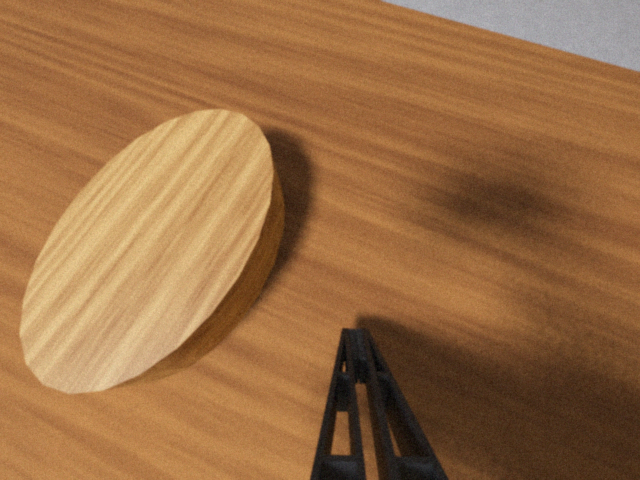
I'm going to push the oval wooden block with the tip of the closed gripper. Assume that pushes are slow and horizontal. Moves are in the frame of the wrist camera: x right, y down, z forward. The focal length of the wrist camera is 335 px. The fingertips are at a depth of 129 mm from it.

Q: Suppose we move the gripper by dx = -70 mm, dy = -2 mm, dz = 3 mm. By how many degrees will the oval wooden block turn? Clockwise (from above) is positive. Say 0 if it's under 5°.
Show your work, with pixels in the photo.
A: The push goes from [354, 339] to [177, 331].
In the photo, it goes mostly left.
The center of mass is at [176, 246]. Projected to the push's height, it's at [181, 249].
The push's line passes below the center of mass.
Pushing left, below the center of mass, turns it clockwise.
Answer: 19

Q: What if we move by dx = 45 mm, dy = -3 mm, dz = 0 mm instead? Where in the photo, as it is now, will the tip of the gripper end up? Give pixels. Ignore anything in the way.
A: [470, 332]

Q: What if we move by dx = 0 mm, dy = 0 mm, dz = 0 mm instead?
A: [354, 340]
